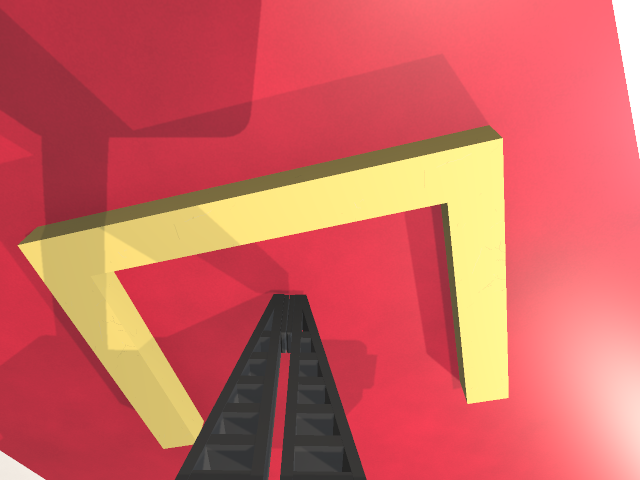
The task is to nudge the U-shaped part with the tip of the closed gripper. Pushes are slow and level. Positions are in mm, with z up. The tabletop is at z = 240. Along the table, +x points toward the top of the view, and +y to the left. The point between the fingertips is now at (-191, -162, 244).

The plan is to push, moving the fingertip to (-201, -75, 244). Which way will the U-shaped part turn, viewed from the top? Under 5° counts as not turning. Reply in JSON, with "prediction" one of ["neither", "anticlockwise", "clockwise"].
{"prediction": "neither"}

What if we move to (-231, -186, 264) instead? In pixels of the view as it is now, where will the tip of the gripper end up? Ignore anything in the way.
(348, 412)

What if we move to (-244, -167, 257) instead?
(302, 417)

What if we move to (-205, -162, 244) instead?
(291, 330)

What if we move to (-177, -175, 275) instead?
(323, 333)
